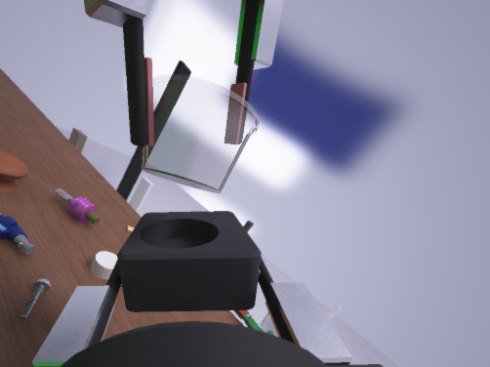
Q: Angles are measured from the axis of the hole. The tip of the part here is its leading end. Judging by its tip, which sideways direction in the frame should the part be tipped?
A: Right
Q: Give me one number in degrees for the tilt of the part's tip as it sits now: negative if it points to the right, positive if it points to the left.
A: +18°
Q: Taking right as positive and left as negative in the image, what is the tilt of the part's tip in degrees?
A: -18°
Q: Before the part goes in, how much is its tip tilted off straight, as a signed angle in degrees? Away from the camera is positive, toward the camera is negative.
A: -12°
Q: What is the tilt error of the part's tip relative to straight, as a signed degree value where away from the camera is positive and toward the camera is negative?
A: -12°
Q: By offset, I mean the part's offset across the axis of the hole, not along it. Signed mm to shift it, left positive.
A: 2.2 mm
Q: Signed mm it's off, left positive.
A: -2.2 mm
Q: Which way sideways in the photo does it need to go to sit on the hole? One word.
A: left
